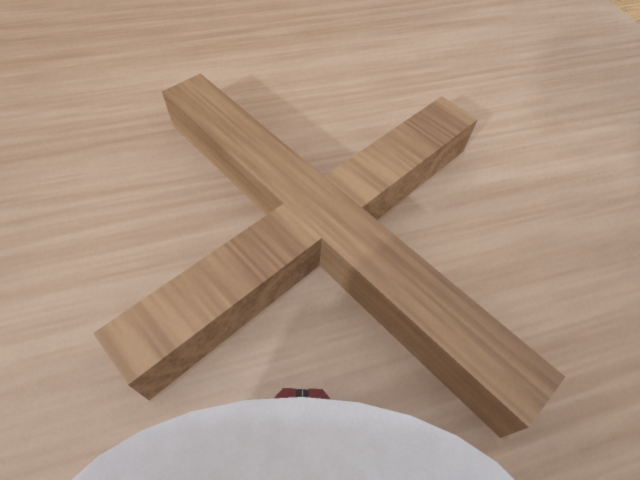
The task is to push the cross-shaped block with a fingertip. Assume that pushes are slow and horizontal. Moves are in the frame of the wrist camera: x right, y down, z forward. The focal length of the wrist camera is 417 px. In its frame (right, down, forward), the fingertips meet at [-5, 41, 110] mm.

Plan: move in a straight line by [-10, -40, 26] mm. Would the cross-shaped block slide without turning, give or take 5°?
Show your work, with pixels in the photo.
The push goes from [302, 396] to [275, 244].
In the photo, it goes mostly up.
The center of mass is at [321, 220]. Projected to the push's height, it's at [321, 228].
The push's line passes left of the center of mass.
Pushing up, left of the center of mass, turns it clockwise.
Answer: No.
